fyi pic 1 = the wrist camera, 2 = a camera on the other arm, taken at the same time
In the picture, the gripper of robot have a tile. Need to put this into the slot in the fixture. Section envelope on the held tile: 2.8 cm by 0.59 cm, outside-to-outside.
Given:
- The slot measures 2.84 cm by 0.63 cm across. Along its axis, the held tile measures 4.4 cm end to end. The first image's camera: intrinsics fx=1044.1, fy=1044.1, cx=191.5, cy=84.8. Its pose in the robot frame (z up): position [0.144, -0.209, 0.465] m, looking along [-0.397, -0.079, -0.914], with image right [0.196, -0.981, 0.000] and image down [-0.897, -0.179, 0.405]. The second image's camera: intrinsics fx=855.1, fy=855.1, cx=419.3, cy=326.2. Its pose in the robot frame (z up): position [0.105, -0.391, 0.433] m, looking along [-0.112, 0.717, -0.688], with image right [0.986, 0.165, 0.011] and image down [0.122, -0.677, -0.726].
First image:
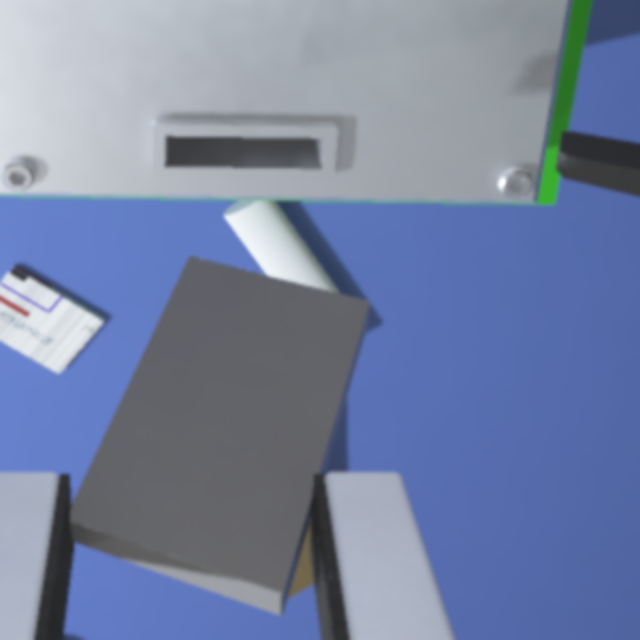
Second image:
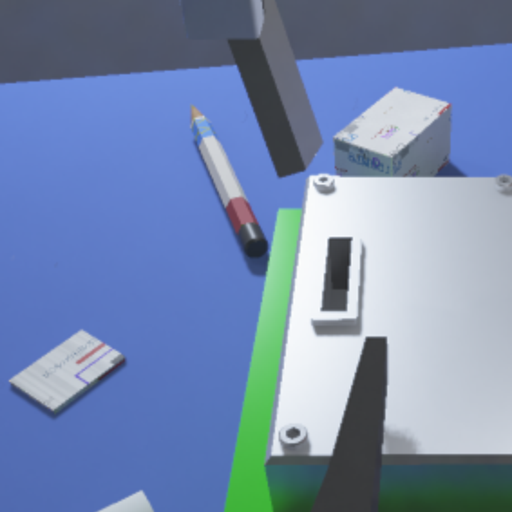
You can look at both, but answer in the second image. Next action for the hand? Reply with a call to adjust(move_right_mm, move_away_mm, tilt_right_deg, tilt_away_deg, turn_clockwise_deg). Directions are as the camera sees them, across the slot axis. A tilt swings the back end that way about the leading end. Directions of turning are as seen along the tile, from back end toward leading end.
adjust(5.6, 3.0, 15, -23, 1)
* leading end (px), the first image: [277, 289]
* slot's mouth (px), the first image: [244, 152]
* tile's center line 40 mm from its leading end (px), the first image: [183, 534]
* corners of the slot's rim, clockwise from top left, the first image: [165, 135], [324, 138], [322, 169], [164, 166]
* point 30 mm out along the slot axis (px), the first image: [253, 243]
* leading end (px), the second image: [302, 159]
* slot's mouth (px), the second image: [337, 272]
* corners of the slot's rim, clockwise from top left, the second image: [328, 237], [352, 237], [347, 312], [320, 312]
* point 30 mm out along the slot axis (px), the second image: [329, 167]
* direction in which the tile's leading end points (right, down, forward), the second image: [0.29, 0.88, 0.37]
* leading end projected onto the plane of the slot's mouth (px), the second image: [314, 282]
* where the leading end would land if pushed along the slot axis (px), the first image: [263, 178]
